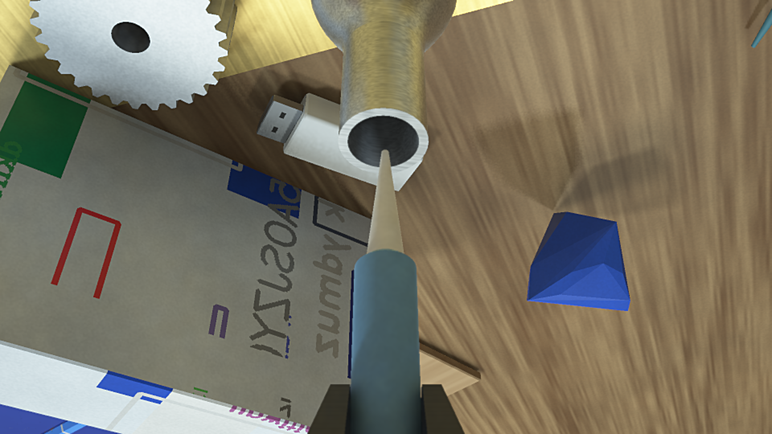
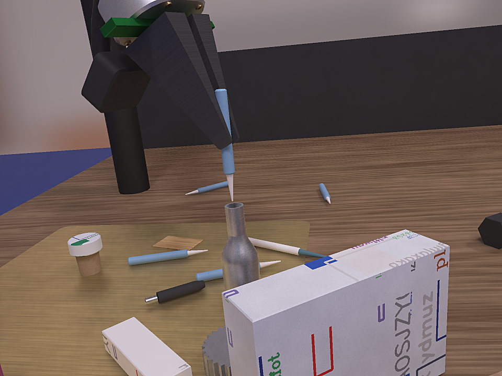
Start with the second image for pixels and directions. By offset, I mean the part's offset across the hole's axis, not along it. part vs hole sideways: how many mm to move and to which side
0.8 mm, right
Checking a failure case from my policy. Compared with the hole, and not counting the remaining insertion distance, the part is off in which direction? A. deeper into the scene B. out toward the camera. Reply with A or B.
A
